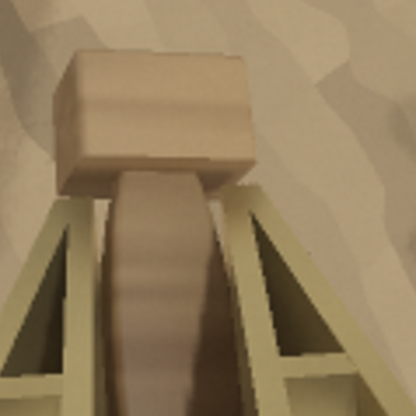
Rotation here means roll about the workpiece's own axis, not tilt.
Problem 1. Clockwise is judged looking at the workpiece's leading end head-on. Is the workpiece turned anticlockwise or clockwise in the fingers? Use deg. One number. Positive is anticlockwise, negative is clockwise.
17
